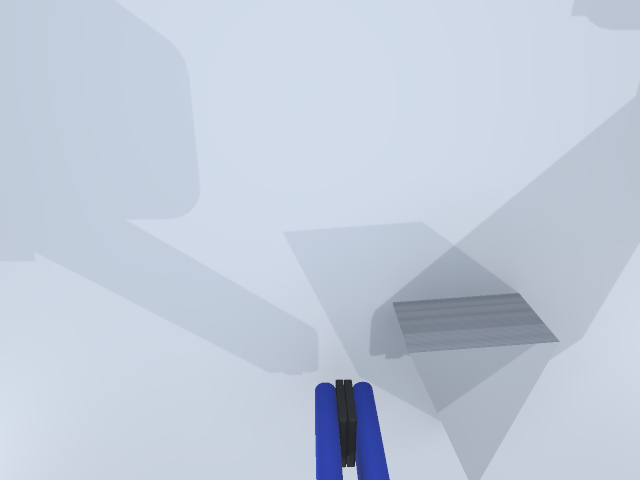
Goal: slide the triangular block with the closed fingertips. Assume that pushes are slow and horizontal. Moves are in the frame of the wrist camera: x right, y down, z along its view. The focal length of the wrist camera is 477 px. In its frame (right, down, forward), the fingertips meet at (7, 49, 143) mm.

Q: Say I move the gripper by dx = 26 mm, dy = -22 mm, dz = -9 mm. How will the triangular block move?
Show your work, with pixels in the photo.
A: The push goes from (342, 401) to (435, 332).
In the photo, it goes mostly right.
The center of mass is at (465, 369).
The push's line passes above the center of mass.
Pushing right, above the center of mass, turns it clockwise.
Answer: It slides, and turns clockwise by about 35° (seen from above).

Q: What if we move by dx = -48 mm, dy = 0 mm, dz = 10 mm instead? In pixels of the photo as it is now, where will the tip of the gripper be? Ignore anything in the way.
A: (191, 391)
